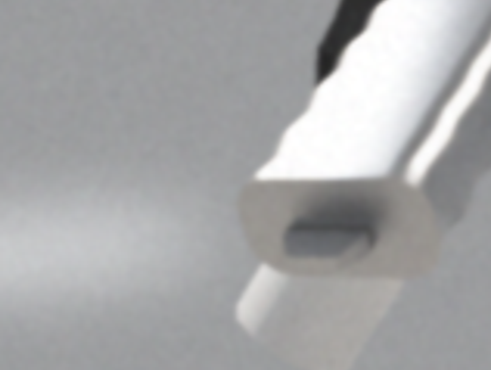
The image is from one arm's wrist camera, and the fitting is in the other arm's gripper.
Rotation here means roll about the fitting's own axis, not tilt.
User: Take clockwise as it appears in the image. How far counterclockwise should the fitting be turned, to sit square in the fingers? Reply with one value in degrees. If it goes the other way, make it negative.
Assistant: -17.4
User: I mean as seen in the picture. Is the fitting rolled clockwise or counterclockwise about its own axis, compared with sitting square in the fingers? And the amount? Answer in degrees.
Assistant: counterclockwise, 17.4°
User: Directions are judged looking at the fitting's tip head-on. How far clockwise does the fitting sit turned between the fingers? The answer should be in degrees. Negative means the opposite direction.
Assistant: -17.4
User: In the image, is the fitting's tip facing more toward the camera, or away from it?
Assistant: toward
